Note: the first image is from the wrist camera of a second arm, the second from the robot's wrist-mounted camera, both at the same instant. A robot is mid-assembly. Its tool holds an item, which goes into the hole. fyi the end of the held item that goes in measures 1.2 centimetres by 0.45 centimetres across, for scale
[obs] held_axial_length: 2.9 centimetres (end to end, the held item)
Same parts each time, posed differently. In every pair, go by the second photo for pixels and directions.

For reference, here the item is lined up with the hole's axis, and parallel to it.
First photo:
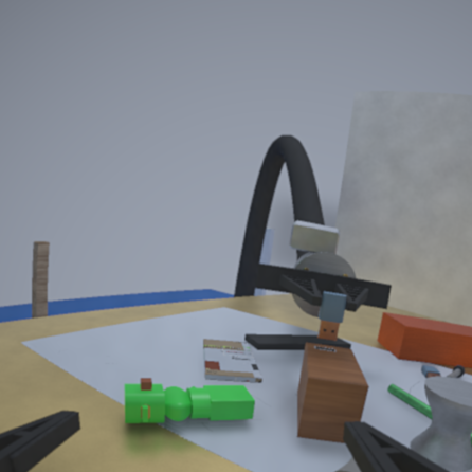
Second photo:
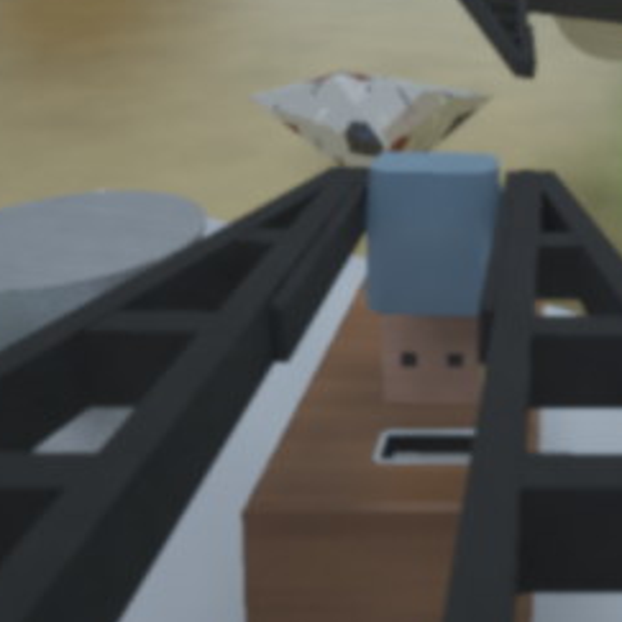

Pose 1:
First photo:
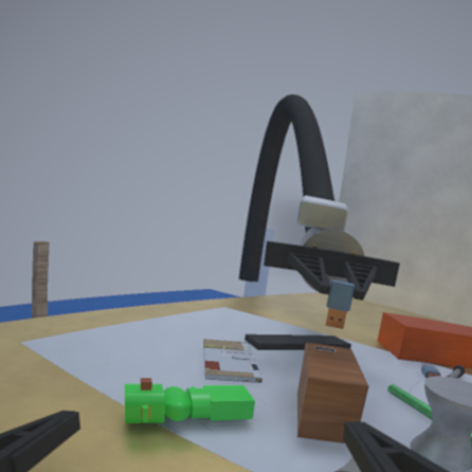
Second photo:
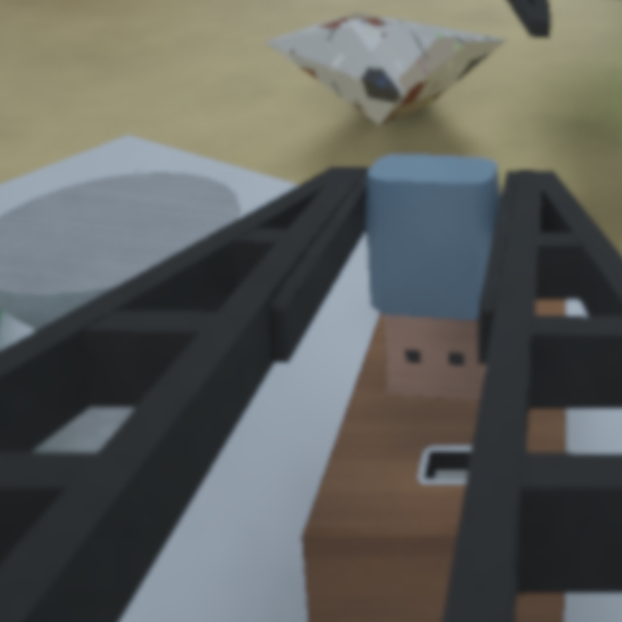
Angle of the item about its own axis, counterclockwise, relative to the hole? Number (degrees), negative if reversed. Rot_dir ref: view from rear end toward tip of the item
-6
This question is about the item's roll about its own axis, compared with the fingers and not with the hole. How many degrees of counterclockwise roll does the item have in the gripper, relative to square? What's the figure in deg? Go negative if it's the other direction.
-6
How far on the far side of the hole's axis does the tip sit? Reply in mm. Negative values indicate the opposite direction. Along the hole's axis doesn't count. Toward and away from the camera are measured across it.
-2
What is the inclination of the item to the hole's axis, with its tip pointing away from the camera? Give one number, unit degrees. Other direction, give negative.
-2

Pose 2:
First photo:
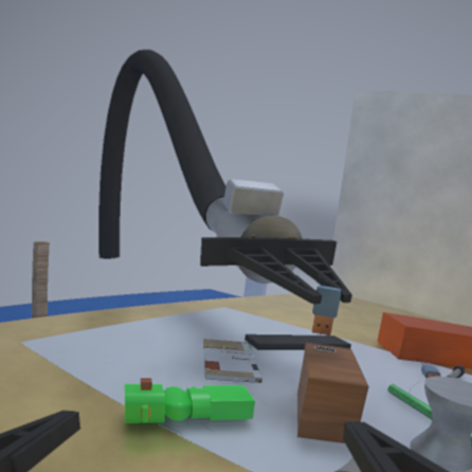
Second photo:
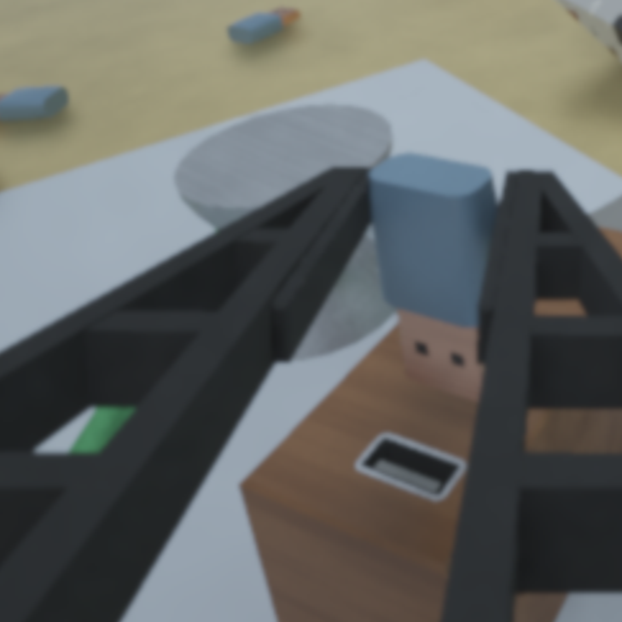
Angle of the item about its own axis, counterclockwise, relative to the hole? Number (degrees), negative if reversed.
0
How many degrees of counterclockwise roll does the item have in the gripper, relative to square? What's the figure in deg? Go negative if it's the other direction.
-27
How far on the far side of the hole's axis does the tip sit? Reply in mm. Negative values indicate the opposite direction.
0
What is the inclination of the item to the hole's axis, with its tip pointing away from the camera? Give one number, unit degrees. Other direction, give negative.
-2

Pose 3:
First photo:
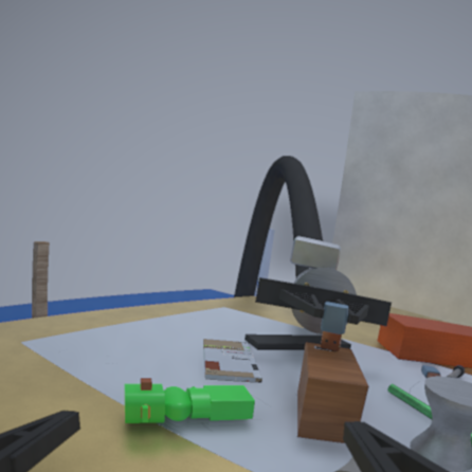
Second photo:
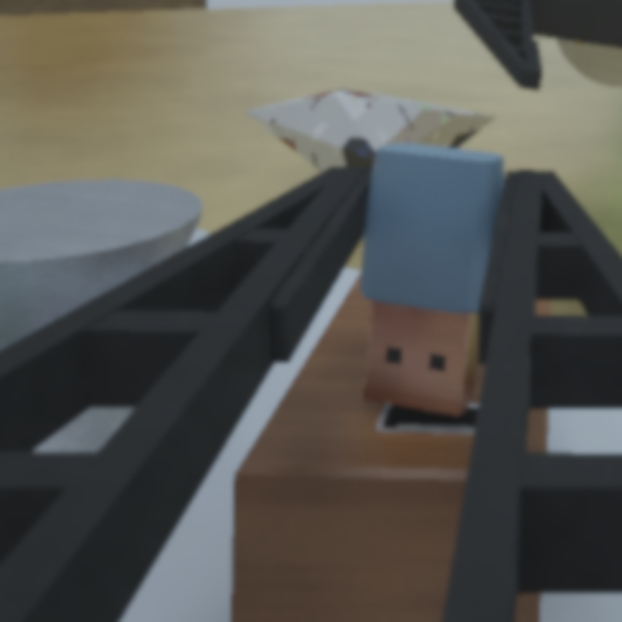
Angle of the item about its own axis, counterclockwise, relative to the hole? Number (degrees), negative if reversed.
-13
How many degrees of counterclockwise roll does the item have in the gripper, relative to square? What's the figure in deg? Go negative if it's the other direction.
-12
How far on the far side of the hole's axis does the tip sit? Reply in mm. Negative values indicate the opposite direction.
2
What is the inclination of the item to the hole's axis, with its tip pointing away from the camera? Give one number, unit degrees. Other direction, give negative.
-5
